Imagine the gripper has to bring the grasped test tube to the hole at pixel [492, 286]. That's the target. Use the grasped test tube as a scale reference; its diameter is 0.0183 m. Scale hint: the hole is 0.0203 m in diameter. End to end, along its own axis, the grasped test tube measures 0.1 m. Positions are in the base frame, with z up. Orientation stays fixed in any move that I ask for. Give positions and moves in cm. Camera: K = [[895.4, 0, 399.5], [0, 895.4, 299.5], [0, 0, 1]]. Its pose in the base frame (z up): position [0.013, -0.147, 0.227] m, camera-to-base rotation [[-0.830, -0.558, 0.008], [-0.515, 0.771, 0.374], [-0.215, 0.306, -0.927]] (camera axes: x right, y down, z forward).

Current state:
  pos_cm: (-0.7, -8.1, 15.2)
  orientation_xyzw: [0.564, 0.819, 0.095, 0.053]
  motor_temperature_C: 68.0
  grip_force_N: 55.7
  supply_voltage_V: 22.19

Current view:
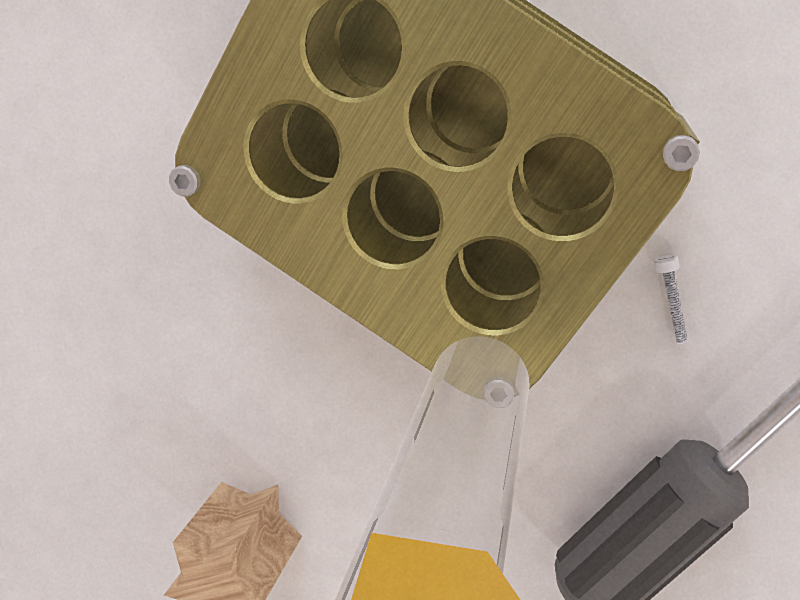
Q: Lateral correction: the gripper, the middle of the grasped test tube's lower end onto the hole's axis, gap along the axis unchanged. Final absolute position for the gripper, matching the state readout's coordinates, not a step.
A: (0.0, -9.0, 15.2)
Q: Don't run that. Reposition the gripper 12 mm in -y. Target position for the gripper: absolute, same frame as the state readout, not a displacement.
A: (-0.7, -9.3, 15.2)
